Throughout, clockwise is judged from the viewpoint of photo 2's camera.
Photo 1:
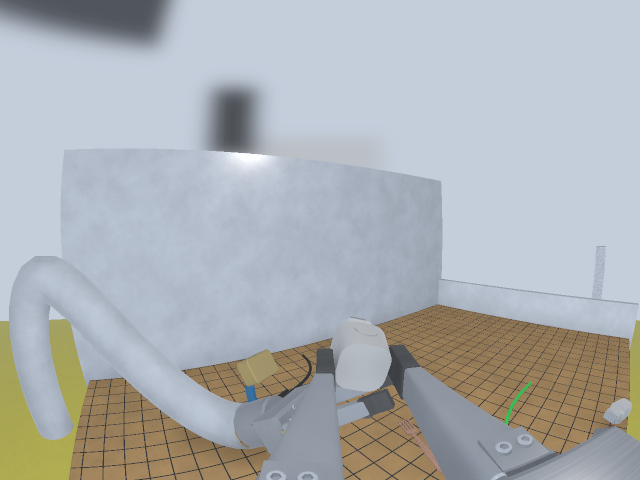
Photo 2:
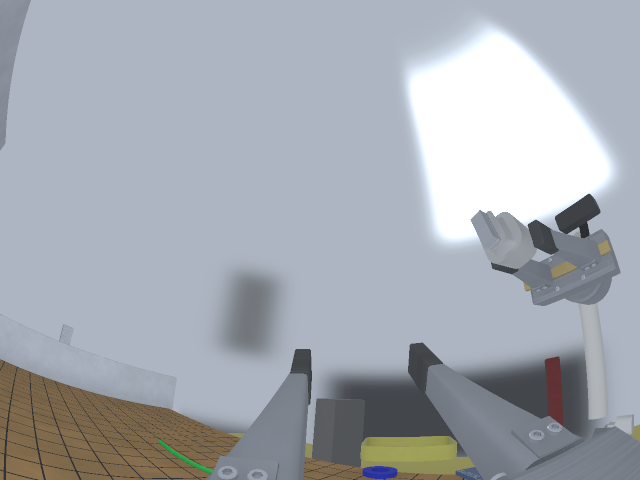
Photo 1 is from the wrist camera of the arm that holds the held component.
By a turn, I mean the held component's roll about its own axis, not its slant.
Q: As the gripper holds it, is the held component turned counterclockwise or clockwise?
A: counterclockwise
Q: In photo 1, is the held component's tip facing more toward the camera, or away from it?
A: away
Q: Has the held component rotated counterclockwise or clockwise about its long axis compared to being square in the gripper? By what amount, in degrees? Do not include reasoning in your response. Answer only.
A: 14° counterclockwise
